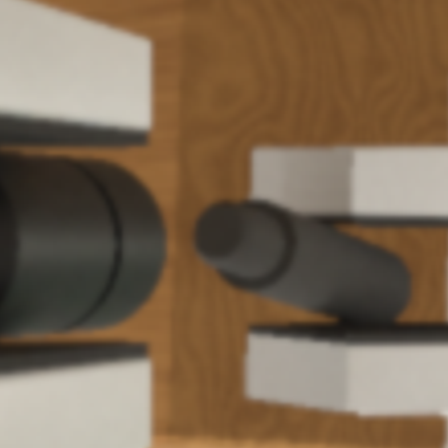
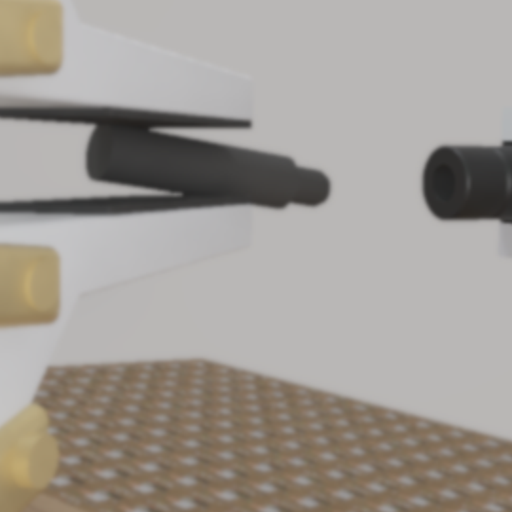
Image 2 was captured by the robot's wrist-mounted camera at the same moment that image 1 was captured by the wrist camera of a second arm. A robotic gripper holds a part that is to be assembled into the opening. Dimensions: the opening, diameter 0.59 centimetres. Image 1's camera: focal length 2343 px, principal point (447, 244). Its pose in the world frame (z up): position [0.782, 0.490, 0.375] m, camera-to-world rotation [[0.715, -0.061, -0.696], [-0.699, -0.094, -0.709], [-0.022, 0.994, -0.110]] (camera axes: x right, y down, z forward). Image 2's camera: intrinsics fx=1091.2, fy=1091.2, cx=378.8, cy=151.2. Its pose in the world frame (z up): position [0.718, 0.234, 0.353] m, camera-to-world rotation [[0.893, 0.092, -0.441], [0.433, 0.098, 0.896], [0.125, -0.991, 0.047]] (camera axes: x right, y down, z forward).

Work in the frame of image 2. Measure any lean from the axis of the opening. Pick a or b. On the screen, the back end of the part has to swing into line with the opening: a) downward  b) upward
a
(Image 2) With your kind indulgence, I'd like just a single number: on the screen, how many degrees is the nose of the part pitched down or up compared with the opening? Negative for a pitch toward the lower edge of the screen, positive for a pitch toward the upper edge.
-8.1°
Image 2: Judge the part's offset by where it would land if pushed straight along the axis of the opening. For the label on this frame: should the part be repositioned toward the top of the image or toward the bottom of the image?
Top
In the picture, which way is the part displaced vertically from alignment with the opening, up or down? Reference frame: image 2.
Down
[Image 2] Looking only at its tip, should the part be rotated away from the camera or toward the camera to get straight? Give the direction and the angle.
Toward the camera, 3.5°
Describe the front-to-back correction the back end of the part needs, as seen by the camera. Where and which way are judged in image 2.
Leaning away from the camera
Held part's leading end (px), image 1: (217, 232)
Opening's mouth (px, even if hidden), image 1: (88, 244)
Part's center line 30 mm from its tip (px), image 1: (355, 281)
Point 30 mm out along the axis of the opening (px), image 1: (243, 244)
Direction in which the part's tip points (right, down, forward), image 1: [-0.32, -0.14, -0.94]
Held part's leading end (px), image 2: (322, 189)
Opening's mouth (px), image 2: (443, 182)
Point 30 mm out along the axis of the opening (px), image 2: (277, 182)
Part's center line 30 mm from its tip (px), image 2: (133, 156)
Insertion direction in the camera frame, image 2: [0.81, 0.02, 0.58]
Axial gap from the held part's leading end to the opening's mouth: 22.8 mm
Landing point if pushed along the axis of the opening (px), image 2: (445, 189)
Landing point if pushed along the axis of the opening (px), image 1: (96, 230)
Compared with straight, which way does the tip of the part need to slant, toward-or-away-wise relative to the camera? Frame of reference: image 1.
Toward the camera
